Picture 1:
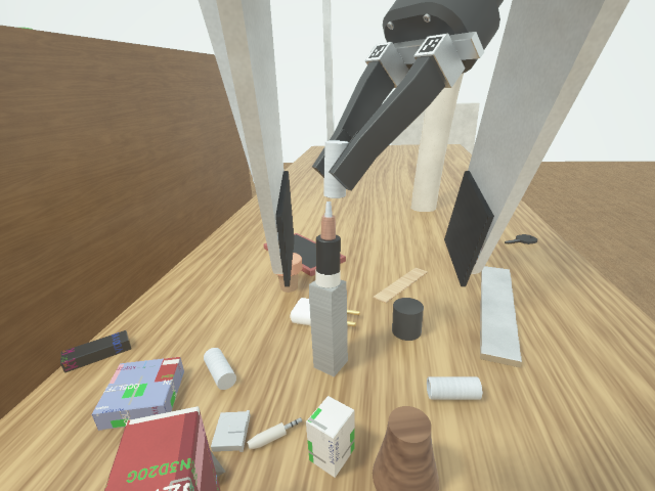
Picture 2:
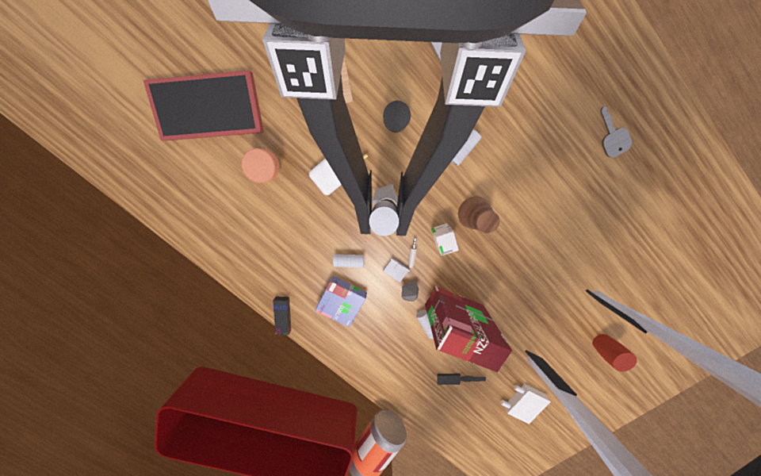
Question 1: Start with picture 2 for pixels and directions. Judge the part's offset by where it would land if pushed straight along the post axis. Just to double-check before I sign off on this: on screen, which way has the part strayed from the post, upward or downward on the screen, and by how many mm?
Upward, 5.4 mm

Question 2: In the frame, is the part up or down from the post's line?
It's up from the line in the frame.

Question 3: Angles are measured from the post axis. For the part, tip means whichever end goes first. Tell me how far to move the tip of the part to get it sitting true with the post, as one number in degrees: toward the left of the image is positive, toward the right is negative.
-2°
